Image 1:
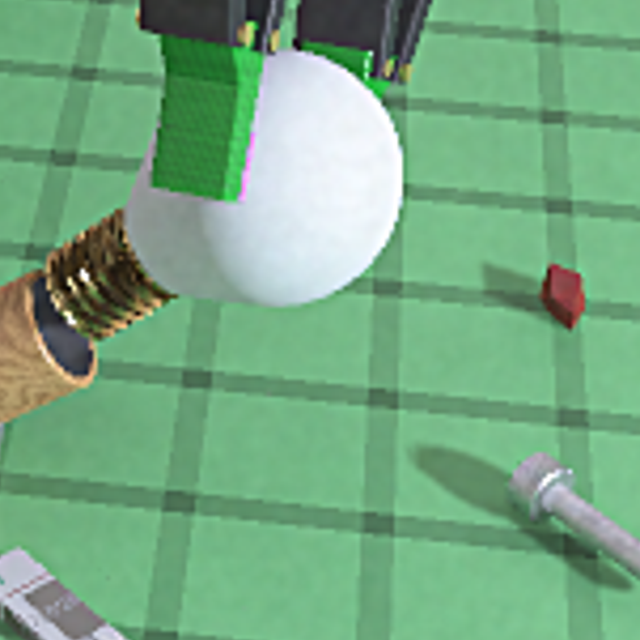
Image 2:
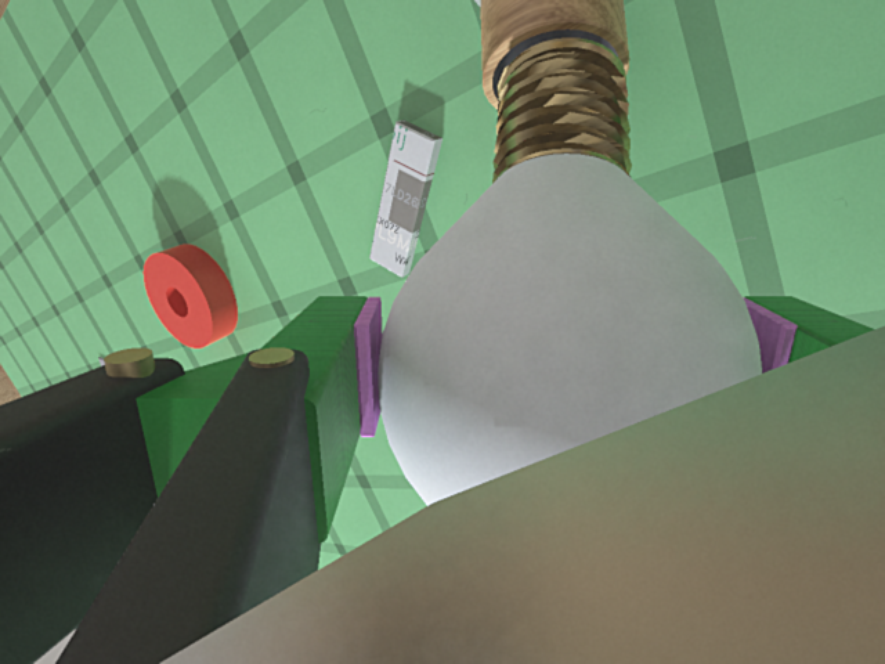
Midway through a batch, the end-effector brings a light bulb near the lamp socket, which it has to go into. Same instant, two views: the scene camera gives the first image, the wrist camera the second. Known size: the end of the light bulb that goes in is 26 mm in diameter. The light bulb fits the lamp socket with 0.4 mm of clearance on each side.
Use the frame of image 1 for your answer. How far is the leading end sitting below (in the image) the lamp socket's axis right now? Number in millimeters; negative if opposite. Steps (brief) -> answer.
Leading end at [76, 296], lamp socket at [62, 327]
Gap along the axis ≈ 6.5 mm
Pushed straight in, it lands at [54, 306]
Its miss has a component of 22.1 px toward the top of the picture
Scale that way ≈ 4.11 px/mm
Offset = 22.1 / 4.11 = 5.4 mm
=> -5.4
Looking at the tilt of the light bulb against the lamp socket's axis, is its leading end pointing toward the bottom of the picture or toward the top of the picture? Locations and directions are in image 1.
down
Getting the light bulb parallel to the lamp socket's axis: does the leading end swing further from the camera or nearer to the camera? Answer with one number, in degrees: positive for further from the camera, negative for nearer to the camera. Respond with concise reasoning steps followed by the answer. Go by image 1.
If it were straight, the light bulb would be seen about 66° from end-on
It's seen about 62° from end-on
Its back end leans 66 - 62 = 4° nearer to the camera, so its leading end points further from the camera
=> -4
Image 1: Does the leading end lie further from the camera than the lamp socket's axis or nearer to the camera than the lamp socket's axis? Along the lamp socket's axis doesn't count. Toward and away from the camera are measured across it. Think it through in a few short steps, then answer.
Image 1: leading end at [76, 296], lamp socket at [62, 327]
Image 2: leading end at [561, 87], lamp socket at [554, 79]
Let g be the gap along the axis, d the offset away from image 1's camera, and s the offset downward in image 1
s ≈ -5.4 mm
In image 1 it looks 6.3 mm out along the axis: 0.91 g + 0.42 d = 6.3
In image 2 it looks 1.3 mm across the axis (right is positive): 1.0 d - 0.05 s = 1.3
Solving: g = 6.4 mm, d = 1.0 mm
=> further
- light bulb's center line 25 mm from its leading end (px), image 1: [155, 248]
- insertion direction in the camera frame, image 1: [-0.82, 0.39, 0.42]
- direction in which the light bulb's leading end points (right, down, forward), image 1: [-0.75, 0.46, 0.48]
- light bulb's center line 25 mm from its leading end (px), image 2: [559, 193]
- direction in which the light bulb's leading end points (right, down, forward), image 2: [0.08, -0.95, 0.31]
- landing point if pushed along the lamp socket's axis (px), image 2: [559, 60]
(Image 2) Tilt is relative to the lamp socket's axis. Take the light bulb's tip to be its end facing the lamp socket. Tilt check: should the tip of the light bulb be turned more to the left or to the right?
left
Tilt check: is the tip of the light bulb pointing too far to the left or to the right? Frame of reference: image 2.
right
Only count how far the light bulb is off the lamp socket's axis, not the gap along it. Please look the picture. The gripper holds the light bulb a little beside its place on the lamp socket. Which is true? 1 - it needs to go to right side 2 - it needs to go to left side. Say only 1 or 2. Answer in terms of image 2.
2
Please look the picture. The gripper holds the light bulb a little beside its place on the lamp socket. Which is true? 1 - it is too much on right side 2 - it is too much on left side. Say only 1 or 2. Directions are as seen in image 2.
1
